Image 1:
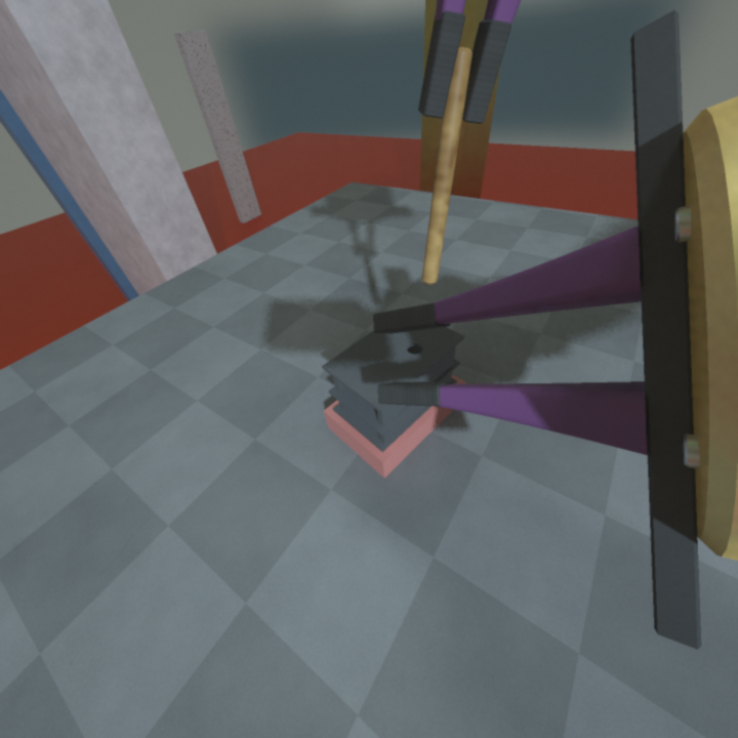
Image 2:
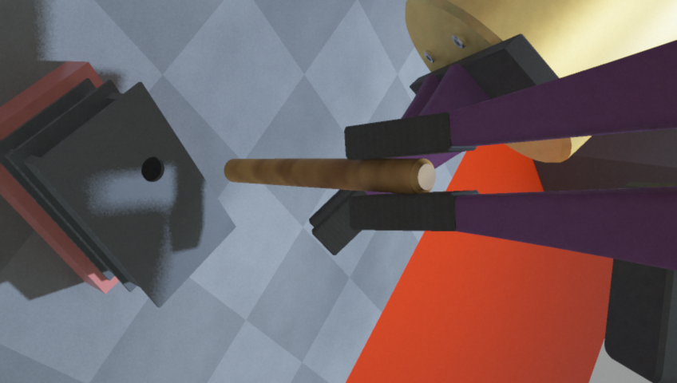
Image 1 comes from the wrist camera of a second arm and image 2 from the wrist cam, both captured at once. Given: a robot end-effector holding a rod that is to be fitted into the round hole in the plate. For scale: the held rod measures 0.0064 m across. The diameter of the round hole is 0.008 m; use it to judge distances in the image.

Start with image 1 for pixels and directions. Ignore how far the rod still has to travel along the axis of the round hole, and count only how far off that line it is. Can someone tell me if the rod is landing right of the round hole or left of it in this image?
It's landing right of it.
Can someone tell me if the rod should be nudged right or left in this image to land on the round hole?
It should be nudged left.
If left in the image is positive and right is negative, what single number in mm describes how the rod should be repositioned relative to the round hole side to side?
+5.1 mm
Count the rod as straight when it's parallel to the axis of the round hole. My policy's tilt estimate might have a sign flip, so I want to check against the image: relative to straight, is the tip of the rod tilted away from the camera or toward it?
The tip is tilted toward the camera.
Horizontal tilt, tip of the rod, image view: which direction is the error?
Left
